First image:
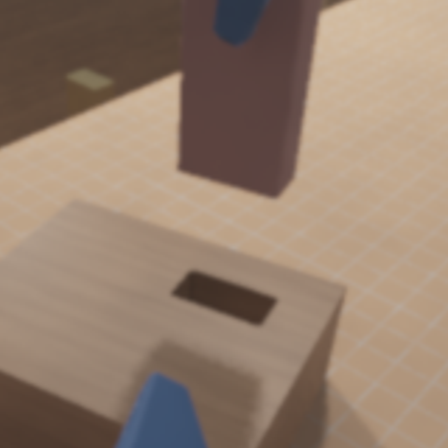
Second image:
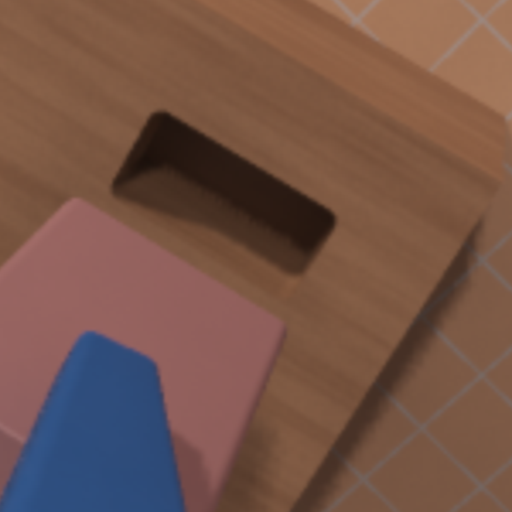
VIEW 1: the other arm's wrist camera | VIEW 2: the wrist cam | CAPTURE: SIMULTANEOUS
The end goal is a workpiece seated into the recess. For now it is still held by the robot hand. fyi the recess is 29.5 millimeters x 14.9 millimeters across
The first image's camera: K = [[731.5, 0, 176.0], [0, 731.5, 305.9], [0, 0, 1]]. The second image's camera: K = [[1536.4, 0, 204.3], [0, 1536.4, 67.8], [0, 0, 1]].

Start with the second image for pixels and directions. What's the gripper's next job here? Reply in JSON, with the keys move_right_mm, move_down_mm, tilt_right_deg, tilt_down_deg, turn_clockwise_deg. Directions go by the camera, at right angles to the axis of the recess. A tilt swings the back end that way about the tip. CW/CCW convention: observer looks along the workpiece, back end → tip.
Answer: {"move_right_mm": 0.0, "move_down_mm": 0.0, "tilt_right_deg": 0, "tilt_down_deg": 0, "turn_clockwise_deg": 0}
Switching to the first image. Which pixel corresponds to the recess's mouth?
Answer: (224, 296)
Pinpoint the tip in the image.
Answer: (235, 174)
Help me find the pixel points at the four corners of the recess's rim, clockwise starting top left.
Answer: (191, 268), (280, 298), (260, 328), (168, 294)
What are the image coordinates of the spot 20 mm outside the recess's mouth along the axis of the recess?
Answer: (229, 241)
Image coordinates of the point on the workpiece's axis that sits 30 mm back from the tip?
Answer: (246, 60)
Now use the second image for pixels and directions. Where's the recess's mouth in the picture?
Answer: (222, 205)
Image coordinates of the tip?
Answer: (152, 308)
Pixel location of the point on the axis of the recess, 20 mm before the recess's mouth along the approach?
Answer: (192, 250)
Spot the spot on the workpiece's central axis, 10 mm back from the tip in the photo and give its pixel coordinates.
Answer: (130, 341)
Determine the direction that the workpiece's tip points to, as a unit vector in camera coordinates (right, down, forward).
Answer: [0.20, -0.20, 0.96]
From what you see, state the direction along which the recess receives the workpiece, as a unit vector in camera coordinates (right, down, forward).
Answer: [0.20, -0.20, 0.96]
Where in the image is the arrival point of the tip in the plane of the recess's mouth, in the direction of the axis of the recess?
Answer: (222, 205)
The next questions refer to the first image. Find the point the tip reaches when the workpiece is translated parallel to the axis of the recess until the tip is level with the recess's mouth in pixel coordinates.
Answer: (224, 296)
